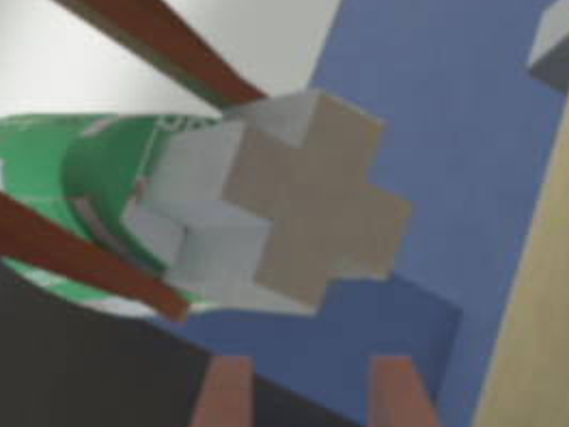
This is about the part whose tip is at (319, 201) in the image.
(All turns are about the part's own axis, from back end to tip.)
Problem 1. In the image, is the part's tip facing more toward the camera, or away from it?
Toward
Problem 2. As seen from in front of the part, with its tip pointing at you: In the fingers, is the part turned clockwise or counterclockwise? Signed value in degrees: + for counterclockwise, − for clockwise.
+7
